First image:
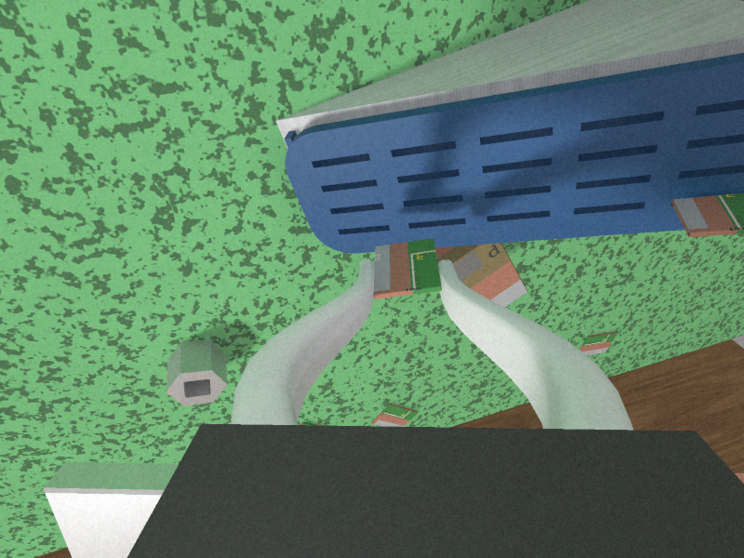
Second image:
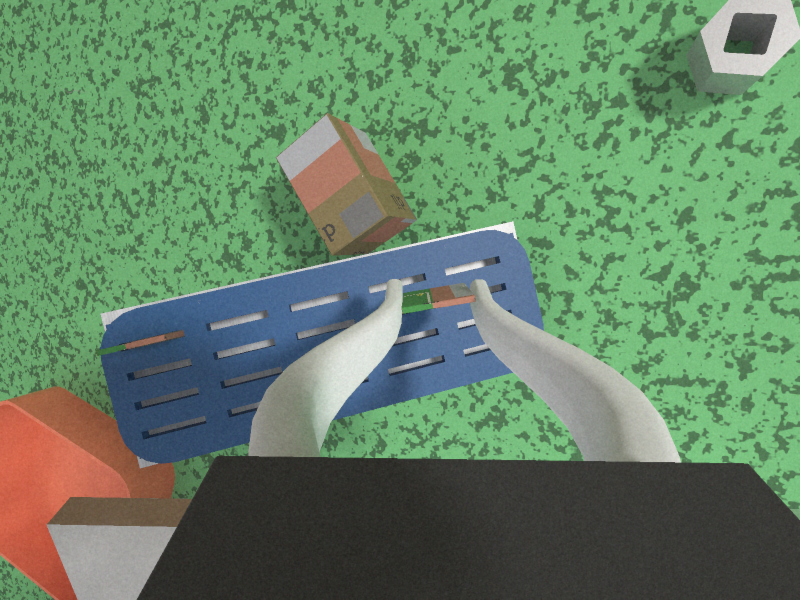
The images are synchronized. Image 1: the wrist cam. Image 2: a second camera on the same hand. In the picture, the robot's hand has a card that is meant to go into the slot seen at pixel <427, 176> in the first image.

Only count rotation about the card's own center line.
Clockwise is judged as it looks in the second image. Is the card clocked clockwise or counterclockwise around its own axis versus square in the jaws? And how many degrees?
Counterclockwise, 10°

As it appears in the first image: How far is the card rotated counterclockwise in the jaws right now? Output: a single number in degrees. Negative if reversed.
+10

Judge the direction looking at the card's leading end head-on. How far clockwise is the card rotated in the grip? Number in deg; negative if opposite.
+10
